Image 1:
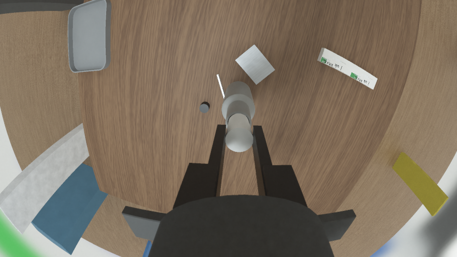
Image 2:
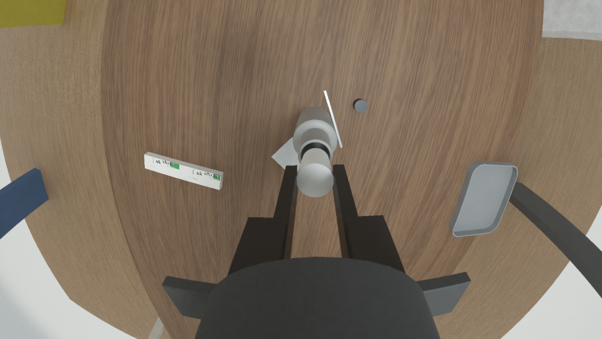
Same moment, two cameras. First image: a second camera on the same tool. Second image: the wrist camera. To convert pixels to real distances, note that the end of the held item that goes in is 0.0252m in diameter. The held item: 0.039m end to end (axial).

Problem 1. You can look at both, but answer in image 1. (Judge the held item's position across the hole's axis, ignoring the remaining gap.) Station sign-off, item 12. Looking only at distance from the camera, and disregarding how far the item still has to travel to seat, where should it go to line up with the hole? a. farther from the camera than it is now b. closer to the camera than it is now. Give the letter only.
a

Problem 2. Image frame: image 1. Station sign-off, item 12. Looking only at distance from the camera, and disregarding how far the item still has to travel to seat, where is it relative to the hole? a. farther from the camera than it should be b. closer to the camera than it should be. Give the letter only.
b

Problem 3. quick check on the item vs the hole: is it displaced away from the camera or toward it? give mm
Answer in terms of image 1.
toward the camera, 2.6 mm
